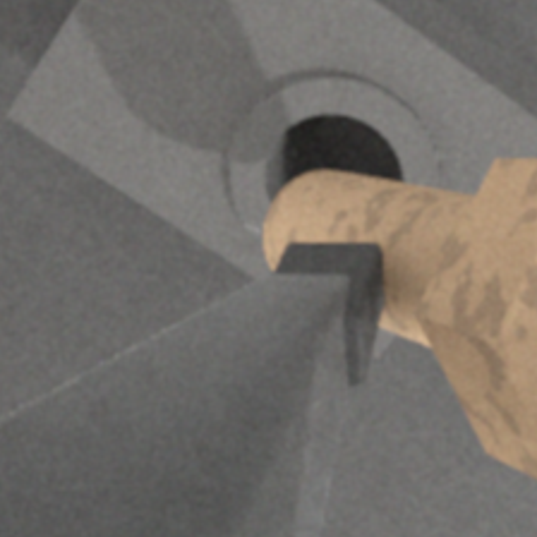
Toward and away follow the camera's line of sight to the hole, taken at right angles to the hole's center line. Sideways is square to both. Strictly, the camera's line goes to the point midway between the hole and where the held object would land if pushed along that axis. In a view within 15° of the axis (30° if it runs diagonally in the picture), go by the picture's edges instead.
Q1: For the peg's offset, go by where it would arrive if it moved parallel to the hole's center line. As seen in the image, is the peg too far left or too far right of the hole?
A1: Too far right
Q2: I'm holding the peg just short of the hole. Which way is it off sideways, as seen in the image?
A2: Right.
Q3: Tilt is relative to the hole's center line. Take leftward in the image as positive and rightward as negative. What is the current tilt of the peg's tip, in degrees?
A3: 23°
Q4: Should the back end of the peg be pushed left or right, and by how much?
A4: Left, 23°
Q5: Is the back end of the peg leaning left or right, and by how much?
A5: Right, 23°
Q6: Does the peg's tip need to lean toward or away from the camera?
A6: It needs to lean toward the camera.
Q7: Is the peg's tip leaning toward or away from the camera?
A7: It's leaning away from the camera.
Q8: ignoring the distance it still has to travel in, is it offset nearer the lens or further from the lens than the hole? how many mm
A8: further from the lens, 0.9 mm
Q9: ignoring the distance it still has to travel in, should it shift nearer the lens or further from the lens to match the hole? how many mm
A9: nearer the lens, 0.9 mm
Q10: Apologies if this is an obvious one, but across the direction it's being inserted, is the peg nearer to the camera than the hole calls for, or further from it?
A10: further
